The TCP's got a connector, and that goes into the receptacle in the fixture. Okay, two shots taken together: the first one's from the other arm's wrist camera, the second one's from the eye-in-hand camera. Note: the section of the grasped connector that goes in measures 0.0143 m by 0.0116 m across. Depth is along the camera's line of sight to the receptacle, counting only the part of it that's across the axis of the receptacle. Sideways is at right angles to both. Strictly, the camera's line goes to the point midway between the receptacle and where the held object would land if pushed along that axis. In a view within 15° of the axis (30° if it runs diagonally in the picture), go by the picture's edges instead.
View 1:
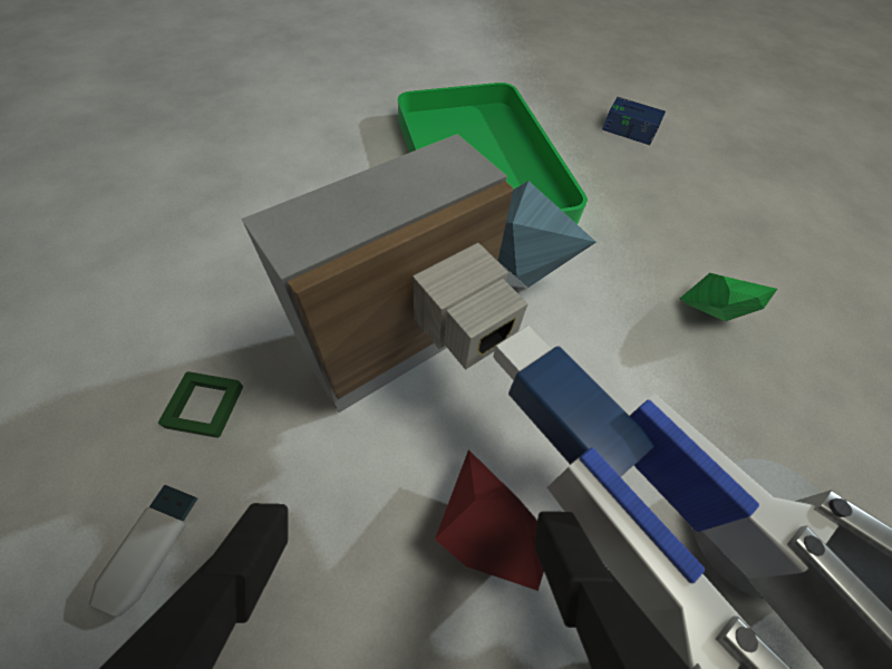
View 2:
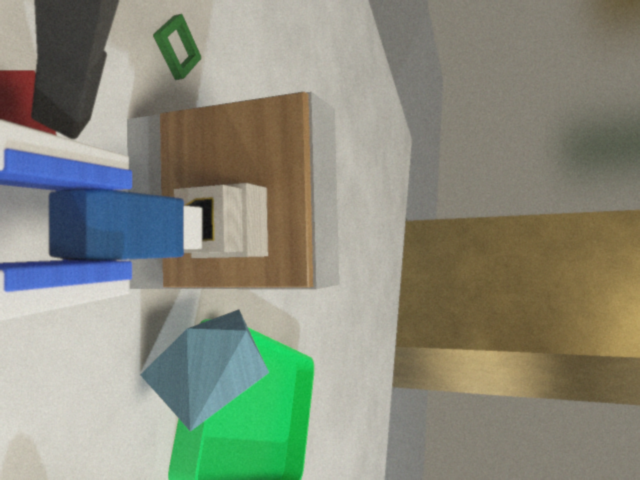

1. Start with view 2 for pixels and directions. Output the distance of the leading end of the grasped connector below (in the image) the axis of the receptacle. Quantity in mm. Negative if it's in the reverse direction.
3
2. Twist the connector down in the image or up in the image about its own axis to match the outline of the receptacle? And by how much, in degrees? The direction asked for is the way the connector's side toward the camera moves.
2° up
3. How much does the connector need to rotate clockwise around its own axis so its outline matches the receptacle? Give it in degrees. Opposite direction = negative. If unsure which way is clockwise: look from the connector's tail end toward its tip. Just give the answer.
-2
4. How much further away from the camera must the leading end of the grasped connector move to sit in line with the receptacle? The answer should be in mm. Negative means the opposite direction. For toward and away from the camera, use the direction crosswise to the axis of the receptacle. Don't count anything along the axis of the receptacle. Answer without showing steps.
-2
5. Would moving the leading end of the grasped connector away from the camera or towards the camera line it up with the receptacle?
towards
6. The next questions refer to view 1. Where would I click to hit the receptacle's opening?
(495, 338)
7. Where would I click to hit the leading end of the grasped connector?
(508, 344)
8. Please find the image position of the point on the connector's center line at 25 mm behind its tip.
(560, 399)
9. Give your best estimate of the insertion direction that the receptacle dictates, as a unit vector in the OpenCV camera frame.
[-0.59, -0.70, 0.41]
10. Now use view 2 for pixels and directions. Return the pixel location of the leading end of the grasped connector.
(188, 228)
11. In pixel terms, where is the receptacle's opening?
(198, 219)
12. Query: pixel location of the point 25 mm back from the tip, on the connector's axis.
(139, 226)
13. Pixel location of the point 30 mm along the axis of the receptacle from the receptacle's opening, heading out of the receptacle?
(141, 214)
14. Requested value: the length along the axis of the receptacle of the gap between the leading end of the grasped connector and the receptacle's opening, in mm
4
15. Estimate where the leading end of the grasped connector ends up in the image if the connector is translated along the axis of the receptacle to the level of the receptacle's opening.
(194, 228)
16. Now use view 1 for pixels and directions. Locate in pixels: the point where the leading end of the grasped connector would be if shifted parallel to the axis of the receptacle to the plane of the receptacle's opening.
(501, 336)
